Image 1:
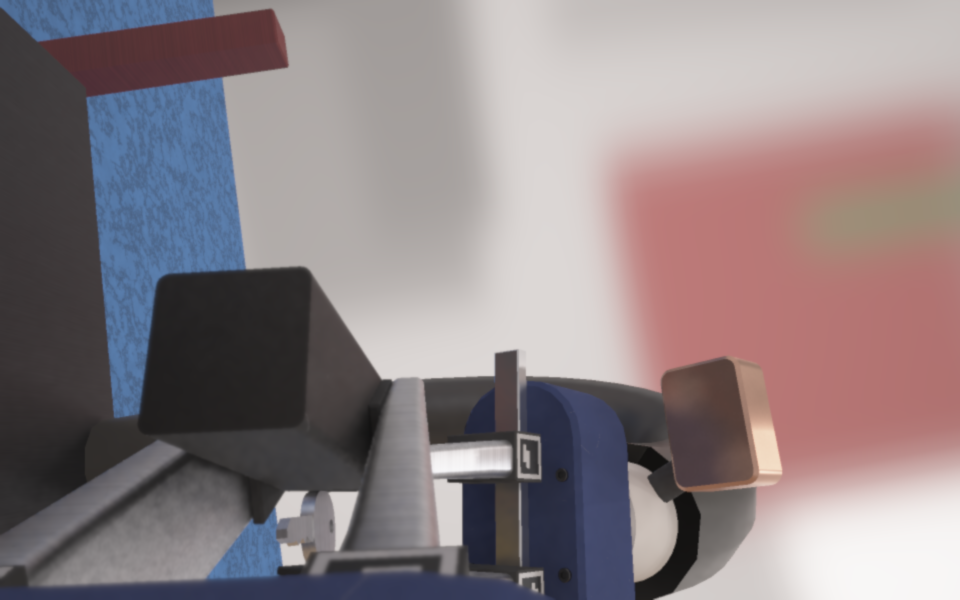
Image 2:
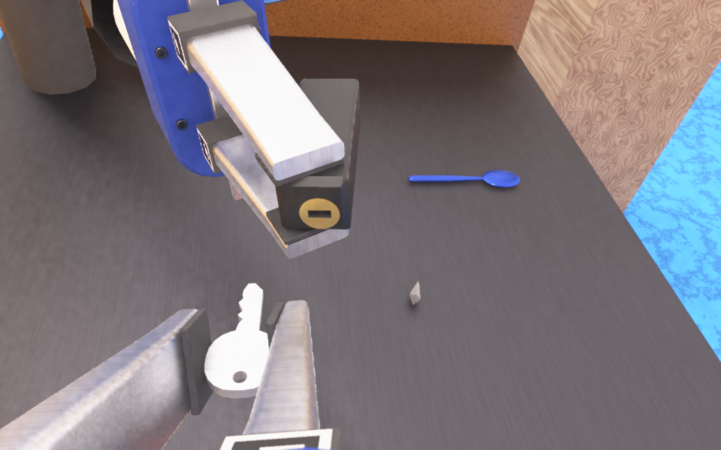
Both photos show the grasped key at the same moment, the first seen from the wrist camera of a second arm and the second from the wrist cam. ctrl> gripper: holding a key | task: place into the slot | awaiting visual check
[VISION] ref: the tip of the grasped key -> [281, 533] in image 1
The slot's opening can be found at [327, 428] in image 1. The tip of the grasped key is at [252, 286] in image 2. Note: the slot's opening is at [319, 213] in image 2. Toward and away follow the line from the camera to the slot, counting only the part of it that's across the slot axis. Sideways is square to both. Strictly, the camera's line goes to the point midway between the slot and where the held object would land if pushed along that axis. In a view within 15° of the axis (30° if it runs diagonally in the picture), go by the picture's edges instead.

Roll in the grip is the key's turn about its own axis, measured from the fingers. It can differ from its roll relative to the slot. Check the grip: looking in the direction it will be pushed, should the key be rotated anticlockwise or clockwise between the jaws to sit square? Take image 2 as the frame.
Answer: It should be rotated anticlockwise between the jaws.
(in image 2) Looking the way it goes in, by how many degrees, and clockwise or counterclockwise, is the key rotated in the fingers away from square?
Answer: It's rotated 6° clockwise away from square.
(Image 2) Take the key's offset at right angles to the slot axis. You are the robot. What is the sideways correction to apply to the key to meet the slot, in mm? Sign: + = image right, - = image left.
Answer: +16 mm
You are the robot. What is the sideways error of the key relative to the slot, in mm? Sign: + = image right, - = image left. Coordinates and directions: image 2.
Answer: -16 mm
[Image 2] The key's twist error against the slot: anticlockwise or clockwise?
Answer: The twist error is clockwise.
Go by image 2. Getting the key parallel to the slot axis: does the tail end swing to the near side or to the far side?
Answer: Far side
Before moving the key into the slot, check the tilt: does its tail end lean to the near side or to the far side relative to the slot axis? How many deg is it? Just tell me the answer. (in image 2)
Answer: 4 degrees to the near side
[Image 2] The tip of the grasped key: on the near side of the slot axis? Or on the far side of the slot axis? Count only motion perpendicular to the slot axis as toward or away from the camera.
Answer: Far side
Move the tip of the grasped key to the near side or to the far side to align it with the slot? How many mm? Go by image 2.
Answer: 19 mm to the near side
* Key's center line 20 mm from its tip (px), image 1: [308, 529]
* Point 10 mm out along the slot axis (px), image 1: [337, 436]
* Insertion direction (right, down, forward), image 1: [-0.05, -0.36, -0.93]
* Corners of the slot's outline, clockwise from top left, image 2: [307, 210], [330, 210], [331, 217], [308, 217]
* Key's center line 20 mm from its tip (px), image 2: [246, 336]
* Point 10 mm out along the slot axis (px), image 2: [316, 235]
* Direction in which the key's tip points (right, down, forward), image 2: [-0.06, -0.64, 0.77]
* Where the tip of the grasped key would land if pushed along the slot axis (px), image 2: [263, 245]
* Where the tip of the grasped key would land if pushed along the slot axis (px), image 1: [255, 528]
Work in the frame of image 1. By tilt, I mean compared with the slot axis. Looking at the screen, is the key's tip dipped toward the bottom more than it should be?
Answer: Yes
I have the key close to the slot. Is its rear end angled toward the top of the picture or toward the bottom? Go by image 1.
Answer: Top
